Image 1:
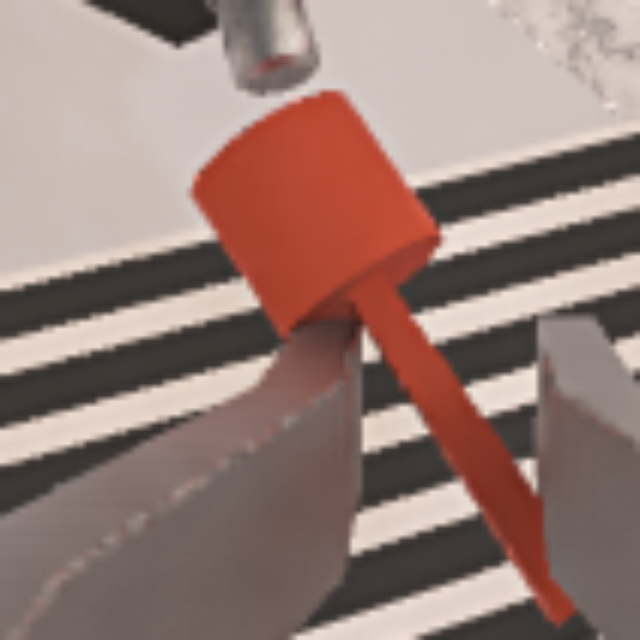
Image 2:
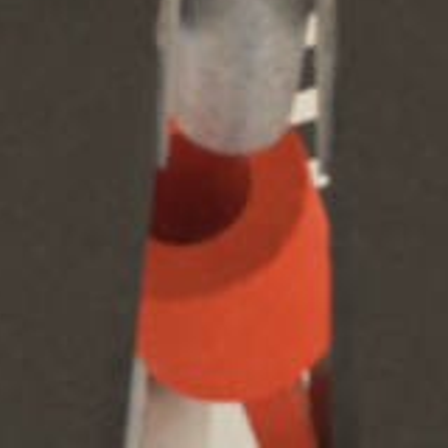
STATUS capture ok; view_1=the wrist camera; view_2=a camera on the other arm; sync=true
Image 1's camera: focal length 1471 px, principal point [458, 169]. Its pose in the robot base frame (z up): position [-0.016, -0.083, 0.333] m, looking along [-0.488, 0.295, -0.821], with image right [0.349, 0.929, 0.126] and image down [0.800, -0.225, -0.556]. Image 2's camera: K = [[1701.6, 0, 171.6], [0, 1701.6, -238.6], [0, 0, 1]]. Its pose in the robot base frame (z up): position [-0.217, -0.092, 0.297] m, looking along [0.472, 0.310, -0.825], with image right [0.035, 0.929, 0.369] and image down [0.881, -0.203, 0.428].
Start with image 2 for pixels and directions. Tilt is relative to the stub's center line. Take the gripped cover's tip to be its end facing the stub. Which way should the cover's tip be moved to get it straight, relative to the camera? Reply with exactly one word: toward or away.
away
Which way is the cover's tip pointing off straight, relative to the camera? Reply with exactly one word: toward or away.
toward
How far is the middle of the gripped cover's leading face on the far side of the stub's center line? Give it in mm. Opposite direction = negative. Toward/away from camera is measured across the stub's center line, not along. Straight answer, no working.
-2.9
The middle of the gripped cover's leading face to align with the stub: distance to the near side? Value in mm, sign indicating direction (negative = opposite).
-2.9
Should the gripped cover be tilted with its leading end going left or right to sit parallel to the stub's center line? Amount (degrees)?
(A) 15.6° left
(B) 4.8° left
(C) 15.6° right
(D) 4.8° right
C
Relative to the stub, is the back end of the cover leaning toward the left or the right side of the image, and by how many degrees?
Toward the right side, 15.6 degrees
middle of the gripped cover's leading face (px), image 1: [269, 146]
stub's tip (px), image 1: [280, 80]
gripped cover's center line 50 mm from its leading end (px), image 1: [509, 505]
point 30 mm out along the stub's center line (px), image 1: [351, 313]
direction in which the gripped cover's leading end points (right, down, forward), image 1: [-0.56, -0.80, 0.21]
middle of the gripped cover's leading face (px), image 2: [188, 186]
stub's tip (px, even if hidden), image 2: [230, 108]
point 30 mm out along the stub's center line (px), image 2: [204, 290]
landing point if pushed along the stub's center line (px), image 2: [194, 131]
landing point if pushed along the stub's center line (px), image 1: [250, 82]
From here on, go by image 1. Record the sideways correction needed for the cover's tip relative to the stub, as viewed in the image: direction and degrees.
Right, 16.4°
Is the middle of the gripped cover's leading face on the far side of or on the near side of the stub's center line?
near side
